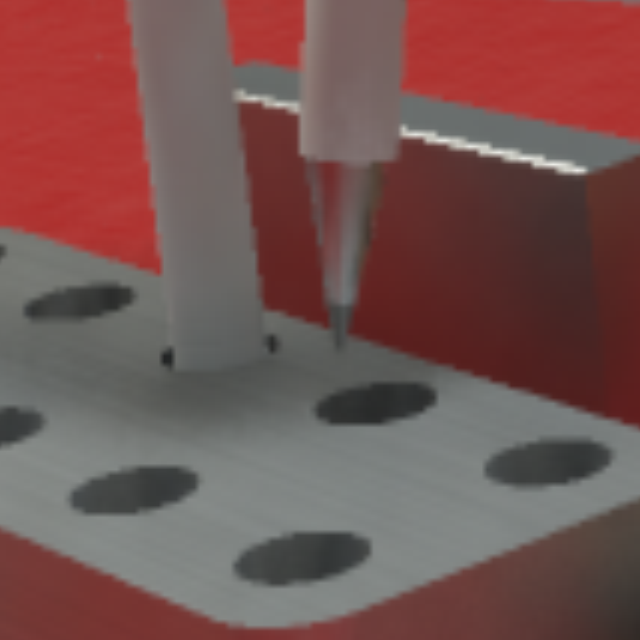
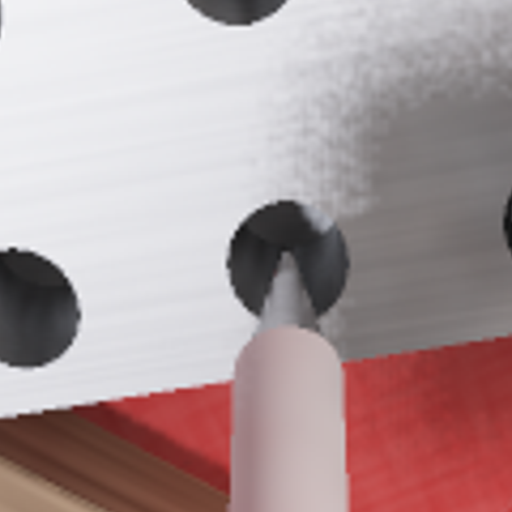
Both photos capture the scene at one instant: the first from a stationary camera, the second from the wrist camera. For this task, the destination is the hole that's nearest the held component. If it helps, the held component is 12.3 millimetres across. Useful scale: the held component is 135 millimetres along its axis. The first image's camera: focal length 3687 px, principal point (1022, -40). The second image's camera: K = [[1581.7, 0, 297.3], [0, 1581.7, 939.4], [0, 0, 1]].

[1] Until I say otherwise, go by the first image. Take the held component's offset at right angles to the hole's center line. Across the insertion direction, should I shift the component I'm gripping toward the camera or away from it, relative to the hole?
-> I should shift it away from the camera.

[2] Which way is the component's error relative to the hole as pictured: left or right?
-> Left

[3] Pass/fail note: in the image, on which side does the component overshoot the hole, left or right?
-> Left

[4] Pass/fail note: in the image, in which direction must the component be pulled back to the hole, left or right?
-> Right

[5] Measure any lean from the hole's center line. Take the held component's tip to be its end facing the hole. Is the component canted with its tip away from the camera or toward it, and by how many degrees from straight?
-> Tip toward the camera, 4°

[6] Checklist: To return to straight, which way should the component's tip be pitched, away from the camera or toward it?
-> The tip should be pitched 4° away from the camera.

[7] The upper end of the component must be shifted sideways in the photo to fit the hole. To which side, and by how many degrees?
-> Left, 9°

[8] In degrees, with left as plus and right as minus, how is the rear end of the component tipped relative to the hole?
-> -9°
